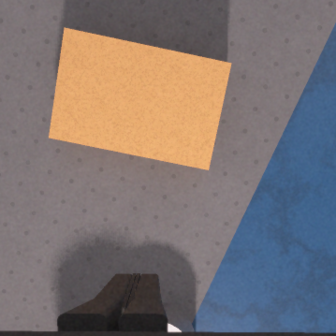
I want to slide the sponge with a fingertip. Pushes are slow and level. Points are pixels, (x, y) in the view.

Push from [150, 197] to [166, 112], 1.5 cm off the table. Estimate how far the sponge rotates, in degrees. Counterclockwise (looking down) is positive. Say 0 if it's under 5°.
25
